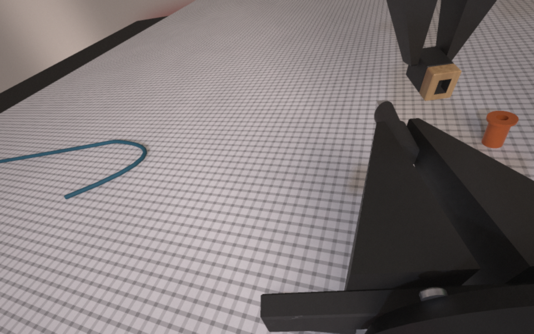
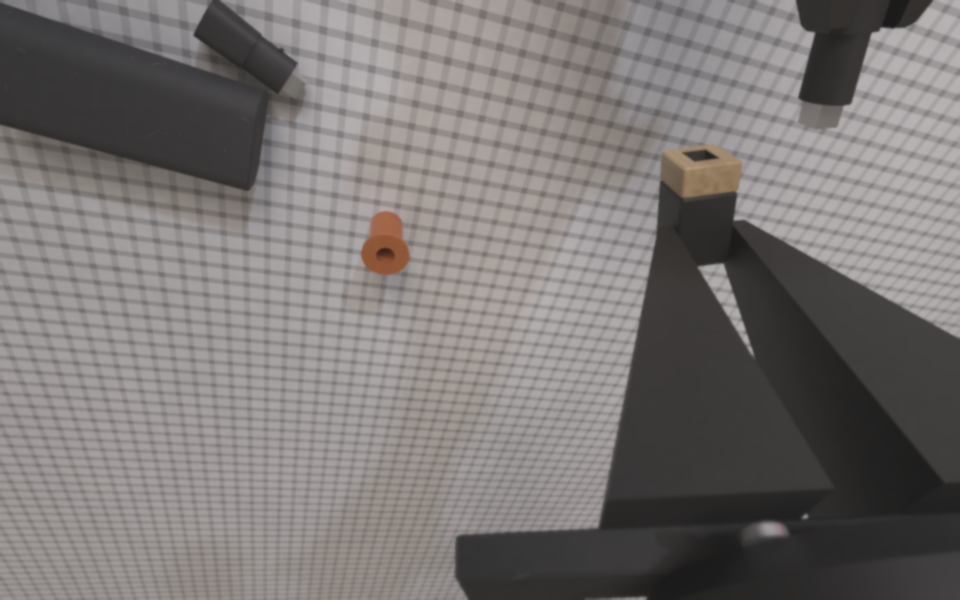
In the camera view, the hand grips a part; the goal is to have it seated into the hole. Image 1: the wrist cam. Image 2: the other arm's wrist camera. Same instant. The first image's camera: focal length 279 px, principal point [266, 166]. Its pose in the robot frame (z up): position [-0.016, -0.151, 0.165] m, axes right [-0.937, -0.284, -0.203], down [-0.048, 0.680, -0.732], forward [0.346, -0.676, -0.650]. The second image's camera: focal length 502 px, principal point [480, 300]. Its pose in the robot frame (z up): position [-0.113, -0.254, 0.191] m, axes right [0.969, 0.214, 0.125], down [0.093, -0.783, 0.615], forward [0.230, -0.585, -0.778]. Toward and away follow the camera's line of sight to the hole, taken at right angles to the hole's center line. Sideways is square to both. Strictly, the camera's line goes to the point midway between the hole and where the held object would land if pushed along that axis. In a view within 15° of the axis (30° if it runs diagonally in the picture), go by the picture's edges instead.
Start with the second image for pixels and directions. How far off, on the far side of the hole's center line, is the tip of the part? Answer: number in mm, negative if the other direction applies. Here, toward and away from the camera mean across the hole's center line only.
+17.5

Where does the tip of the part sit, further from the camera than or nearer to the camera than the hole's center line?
further

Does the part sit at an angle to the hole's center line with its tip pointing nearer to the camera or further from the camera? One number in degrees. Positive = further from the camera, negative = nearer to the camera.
-1

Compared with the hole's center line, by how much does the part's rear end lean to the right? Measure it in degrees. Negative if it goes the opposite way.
+3
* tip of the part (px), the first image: [380, 106]
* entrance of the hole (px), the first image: [442, 86]
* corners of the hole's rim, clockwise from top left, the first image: [439, 80], [451, 78], [445, 93], [433, 94]
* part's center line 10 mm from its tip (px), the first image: [386, 119]
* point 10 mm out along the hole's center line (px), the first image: [453, 100]
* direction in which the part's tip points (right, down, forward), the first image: [0.00, -0.75, 0.66]
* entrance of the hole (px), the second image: [700, 155]
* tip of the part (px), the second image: [816, 125]
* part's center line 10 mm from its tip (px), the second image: [830, 76]
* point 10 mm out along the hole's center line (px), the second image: [705, 106]
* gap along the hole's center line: 1.7 mm
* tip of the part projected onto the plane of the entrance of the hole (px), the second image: [815, 133]
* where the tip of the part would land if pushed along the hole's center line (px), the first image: [379, 103]

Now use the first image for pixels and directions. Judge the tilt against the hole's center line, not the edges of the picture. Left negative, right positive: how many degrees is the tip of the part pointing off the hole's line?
2°

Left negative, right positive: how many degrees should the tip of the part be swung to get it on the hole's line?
-2°
